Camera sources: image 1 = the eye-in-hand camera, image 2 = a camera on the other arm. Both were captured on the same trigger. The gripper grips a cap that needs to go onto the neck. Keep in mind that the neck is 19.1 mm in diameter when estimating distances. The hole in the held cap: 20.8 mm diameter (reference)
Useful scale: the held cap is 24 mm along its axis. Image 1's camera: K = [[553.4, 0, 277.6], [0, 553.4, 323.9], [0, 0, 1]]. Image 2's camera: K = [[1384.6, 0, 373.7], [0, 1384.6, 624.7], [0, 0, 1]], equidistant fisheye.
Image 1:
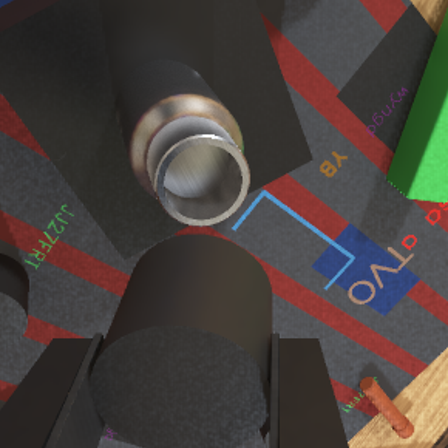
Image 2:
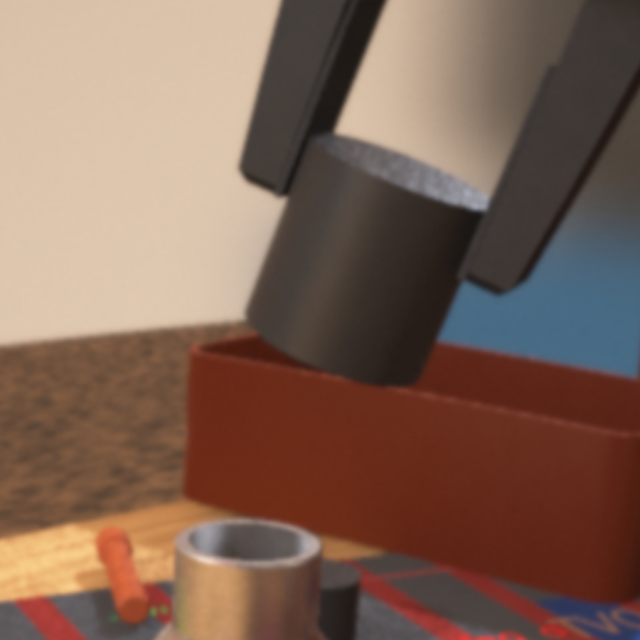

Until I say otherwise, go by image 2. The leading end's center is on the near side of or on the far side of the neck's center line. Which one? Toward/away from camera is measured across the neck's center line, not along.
far side

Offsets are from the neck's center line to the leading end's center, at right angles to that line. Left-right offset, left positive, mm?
-9.0 mm

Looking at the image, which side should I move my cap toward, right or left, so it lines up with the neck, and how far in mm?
Left, 9.0 mm

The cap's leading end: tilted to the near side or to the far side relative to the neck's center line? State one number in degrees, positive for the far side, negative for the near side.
8

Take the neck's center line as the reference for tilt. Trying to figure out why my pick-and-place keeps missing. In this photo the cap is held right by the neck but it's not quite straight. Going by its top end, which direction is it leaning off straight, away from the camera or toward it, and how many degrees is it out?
Toward the camera, 8°

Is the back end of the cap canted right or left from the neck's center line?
right

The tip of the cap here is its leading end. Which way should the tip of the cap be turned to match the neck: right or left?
Right
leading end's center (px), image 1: (201, 297)
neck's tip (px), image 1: (203, 183)
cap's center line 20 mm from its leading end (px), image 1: (186, 375)
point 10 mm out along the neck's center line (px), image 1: (215, 205)
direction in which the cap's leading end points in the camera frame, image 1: [0.00, -0.59, 0.81]
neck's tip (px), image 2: (249, 541)
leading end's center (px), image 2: (332, 344)
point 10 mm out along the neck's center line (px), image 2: (253, 466)
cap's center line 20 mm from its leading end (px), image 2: (390, 201)
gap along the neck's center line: 25.1 mm
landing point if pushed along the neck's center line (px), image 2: (318, 530)
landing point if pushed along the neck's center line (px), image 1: (176, 228)

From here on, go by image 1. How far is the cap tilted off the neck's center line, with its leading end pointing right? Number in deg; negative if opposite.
17

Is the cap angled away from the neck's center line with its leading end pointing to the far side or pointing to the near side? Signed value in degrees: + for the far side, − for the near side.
7

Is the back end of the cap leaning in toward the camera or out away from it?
toward

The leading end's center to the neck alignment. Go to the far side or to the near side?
near side

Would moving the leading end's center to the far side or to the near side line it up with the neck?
near side
